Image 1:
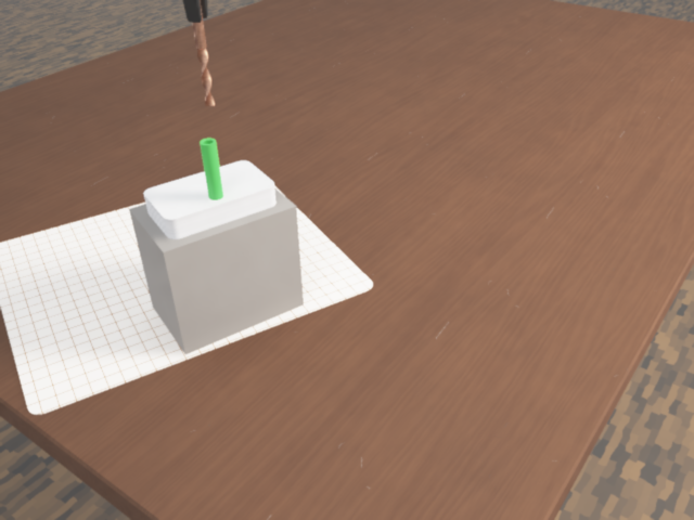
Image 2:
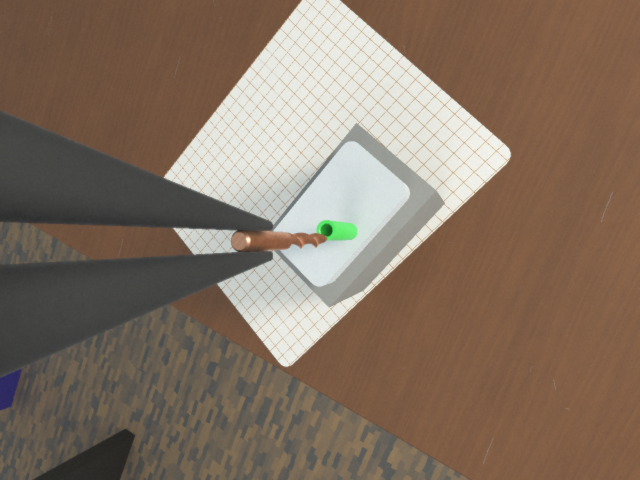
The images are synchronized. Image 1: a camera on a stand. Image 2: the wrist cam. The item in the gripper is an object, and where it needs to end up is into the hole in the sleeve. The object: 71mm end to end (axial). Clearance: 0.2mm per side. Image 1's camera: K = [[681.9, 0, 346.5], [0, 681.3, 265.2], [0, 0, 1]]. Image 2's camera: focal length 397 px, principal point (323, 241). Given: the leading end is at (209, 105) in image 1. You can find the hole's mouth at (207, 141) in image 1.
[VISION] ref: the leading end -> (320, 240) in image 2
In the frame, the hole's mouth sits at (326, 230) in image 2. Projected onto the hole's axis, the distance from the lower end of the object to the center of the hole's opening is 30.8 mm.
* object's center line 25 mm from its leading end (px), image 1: (204, 69)
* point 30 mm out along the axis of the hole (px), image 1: (201, 102)
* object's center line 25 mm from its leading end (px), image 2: (299, 240)
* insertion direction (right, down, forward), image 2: [0.35, -0.01, 0.94]
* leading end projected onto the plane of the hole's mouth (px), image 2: (340, 240)
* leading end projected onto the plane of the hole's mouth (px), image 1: (215, 146)
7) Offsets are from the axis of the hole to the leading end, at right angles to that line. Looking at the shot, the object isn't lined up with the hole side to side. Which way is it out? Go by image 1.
Right
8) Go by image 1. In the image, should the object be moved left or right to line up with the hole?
Left
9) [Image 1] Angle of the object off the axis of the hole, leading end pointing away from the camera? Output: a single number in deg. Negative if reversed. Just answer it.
0.0
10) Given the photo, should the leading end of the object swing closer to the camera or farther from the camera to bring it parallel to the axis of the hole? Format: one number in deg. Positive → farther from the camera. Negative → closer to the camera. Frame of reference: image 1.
0.0
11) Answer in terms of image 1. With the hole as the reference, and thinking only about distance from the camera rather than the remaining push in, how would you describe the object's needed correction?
Further from the camera
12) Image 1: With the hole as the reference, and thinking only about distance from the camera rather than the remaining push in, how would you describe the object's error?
Closer to the camera than the target
